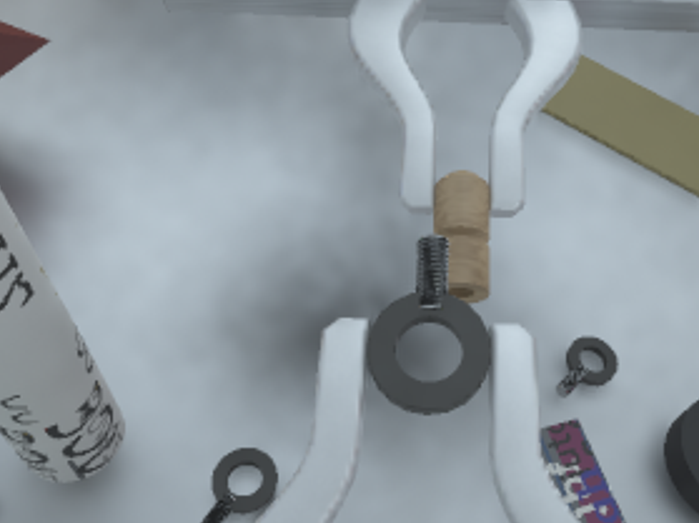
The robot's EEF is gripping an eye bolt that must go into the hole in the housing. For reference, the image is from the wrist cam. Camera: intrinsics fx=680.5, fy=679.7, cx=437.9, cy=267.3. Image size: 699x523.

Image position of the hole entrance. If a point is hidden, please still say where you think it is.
x=460, y=293
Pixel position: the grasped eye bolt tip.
x=433, y=240
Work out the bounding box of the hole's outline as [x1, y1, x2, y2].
[445, 288, 475, 299]
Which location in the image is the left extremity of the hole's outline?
x=445, y=293
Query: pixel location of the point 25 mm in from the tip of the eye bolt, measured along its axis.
x=427, y=404
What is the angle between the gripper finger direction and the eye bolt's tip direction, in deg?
2 deg
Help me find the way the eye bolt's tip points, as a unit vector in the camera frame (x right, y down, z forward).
[0.03, -0.91, 0.40]
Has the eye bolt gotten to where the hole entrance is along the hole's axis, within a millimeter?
Yes
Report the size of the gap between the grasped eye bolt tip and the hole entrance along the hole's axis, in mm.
0 mm
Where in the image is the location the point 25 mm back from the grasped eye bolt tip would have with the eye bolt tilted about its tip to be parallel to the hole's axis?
x=427, y=404
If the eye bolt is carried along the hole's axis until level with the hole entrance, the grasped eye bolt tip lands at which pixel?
x=433, y=240
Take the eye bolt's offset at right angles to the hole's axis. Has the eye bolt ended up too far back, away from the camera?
No
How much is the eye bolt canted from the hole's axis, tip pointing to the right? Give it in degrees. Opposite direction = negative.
0
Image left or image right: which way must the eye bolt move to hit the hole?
Image right
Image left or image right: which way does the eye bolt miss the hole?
Image left
